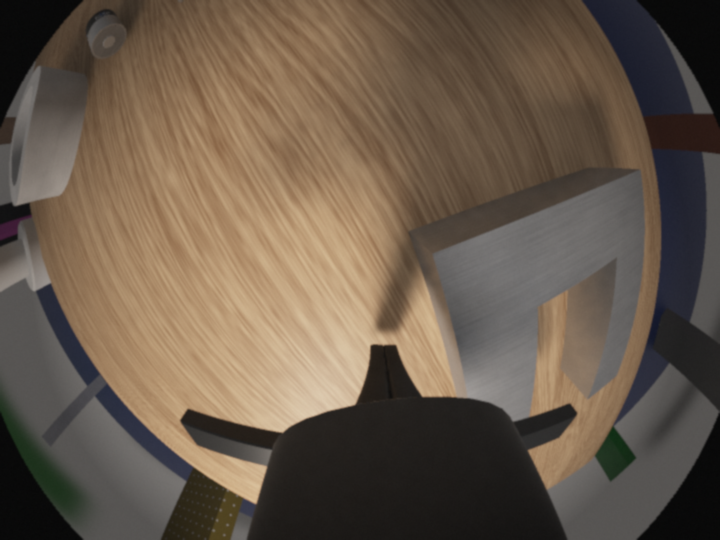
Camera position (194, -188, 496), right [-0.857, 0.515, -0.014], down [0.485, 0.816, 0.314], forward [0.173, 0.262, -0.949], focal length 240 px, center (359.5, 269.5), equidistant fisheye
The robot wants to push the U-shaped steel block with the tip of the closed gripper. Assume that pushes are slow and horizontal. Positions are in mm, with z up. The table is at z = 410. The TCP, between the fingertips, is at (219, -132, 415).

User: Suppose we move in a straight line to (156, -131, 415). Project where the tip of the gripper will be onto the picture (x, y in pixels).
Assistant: (513, 275)

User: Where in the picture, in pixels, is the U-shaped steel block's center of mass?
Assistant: (556, 313)

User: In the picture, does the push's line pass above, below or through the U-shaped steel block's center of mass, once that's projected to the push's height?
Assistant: Above it

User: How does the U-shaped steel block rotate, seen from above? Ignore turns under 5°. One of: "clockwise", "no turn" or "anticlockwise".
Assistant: clockwise

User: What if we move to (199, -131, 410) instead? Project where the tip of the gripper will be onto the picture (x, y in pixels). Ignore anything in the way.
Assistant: (423, 321)

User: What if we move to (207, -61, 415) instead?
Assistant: (456, 416)
